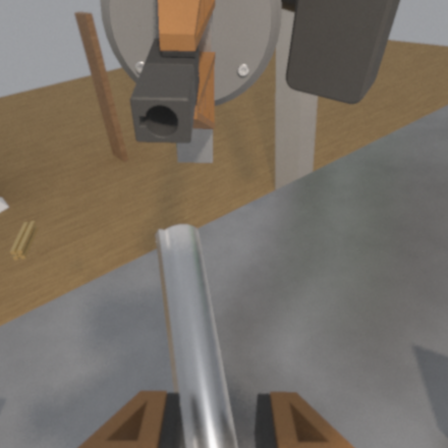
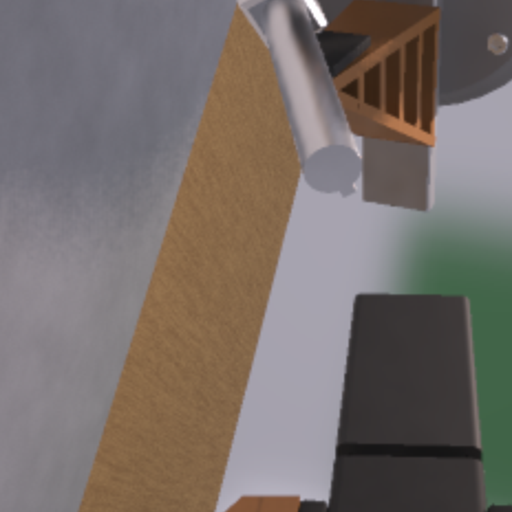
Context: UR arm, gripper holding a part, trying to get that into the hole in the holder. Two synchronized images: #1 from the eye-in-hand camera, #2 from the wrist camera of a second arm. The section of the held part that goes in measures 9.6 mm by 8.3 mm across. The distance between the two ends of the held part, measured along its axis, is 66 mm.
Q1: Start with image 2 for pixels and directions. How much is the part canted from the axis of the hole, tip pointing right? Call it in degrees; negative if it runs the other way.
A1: 17

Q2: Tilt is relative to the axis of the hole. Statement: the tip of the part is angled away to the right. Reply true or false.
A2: true

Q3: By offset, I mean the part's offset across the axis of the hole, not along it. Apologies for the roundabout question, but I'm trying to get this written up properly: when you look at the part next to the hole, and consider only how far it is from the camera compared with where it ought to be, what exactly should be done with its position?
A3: Move it farther from the camera

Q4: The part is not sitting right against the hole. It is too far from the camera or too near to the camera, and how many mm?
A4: Too near to the camera, by 5 mm.

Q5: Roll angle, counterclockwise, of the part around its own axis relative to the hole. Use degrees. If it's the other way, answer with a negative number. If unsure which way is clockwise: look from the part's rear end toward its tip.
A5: -26

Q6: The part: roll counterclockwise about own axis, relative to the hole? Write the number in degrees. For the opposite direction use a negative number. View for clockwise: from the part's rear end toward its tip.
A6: -26

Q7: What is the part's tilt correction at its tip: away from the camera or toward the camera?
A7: The tip needs 10° toward the camera.
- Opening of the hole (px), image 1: (161, 121)
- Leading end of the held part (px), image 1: (180, 234)
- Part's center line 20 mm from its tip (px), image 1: (193, 320)
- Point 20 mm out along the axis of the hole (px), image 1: (151, 164)
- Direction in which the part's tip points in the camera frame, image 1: [-0.18, -0.86, 0.47]
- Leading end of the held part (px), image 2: (333, 169)
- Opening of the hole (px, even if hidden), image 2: (410, 348)
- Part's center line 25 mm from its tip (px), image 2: (303, 76)
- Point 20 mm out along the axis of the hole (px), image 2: (412, 252)
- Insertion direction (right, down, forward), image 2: [-0.02, 0.48, -0.88]
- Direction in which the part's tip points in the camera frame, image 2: [0.25, 0.63, -0.74]
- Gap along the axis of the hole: 31 mm
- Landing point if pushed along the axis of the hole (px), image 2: (306, 296)
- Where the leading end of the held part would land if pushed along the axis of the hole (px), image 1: (189, 160)
